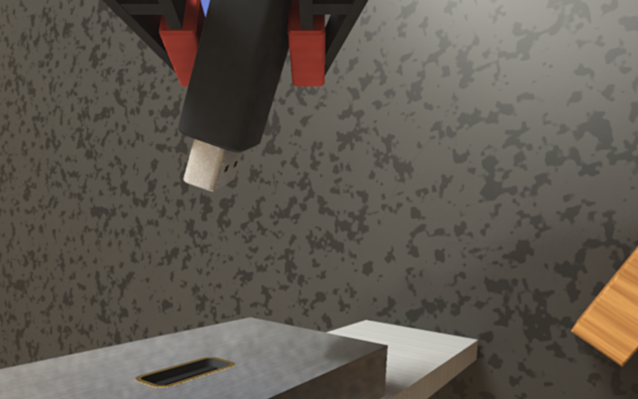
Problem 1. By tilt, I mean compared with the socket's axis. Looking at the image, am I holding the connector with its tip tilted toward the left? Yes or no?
Yes
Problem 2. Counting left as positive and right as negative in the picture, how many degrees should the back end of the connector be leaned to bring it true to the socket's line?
12°
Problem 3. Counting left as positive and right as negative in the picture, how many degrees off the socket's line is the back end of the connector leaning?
-12°
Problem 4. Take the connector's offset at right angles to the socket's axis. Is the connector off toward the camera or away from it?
away
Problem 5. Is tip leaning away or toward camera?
away
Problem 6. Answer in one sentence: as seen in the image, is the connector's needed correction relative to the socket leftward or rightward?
Its needed correction is leftward.
